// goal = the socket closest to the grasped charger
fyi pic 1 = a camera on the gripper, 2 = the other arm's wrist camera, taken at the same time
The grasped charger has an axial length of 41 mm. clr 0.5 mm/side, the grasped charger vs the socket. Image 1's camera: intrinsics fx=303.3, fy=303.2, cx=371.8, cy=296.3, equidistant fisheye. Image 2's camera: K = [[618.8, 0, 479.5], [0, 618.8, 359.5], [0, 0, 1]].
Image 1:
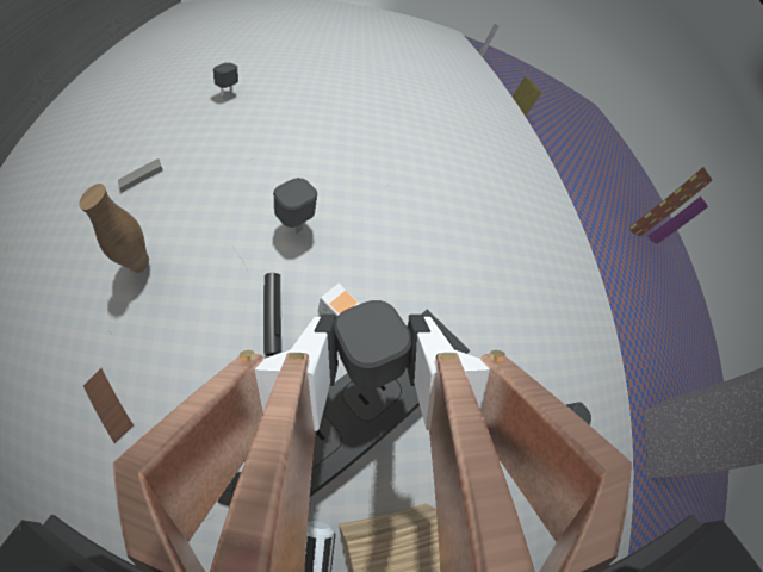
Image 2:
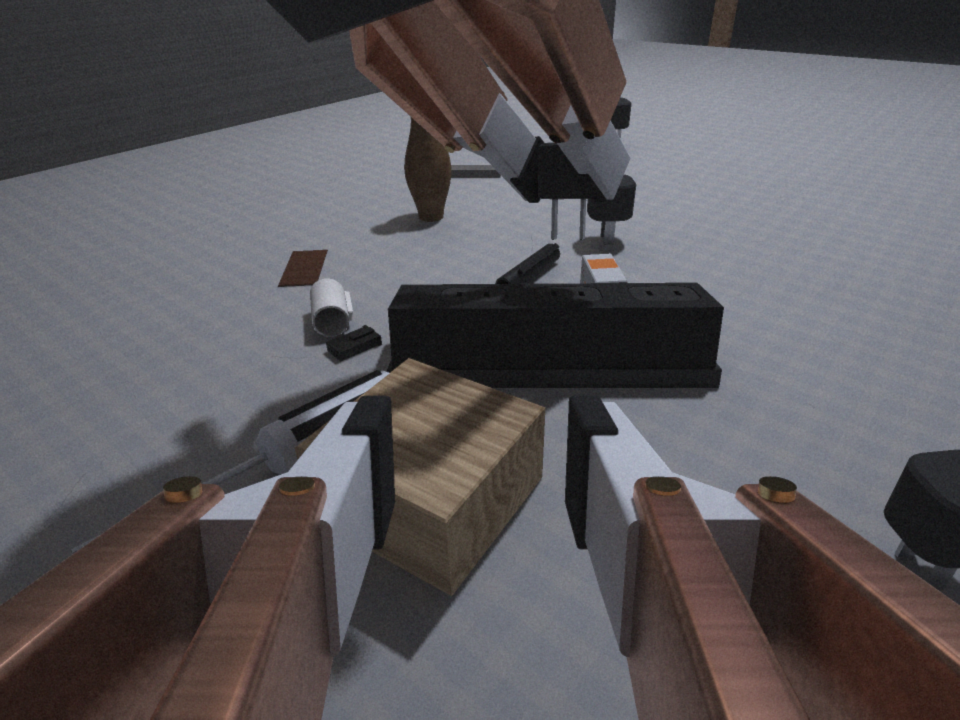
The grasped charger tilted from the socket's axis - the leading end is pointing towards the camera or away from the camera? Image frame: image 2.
towards
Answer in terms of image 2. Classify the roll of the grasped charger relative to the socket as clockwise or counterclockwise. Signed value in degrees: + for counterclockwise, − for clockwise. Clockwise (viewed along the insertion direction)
-16
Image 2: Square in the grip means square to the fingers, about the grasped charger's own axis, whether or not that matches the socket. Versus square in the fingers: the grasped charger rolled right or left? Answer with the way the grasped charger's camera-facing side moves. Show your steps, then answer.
Across its leading end, its midline runs from (552, 239) to (583, 239)
Square in the fingers, that would run from (555, 239) to (581, 240)
So it's rolled about 26° right
So: right
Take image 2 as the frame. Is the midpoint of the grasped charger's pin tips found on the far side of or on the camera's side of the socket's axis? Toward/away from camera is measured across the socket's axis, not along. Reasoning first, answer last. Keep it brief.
Image 2: leading end at (568, 239), socket at (567, 293)
Image 1: leading end at (372, 375), socket at (372, 392)
Let g be the gap along the axis, d the offset away from image 2's camera, and s the offset to the right in image 2
s ≈ -0.8 mm
In image 2 it looks 24.2 mm out along the axis: 0.96 g + 0.28 d = 24.2
In image 1 it looks -2.9 mm across the axis (right is positive): -0.83 d + 0.55 s = -2.9
Solving: g = 24.3 mm, d = 3.0 mm
So: far side
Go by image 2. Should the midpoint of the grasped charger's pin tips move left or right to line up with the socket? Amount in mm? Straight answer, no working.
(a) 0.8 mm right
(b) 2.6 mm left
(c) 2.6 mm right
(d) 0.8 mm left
a
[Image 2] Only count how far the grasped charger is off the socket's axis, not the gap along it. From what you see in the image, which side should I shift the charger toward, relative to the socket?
The right
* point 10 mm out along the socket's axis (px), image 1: (374, 387)
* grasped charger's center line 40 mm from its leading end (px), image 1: (372, 330)
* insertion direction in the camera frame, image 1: [-0.10, 0.54, 0.84]
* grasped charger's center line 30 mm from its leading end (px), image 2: (569, 170)
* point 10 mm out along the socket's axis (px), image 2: (568, 272)
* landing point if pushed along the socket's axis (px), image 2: (566, 291)
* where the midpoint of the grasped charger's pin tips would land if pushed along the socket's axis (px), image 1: (367, 388)
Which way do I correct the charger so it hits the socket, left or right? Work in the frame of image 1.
right
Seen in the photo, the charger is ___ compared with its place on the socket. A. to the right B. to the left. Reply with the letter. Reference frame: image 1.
B
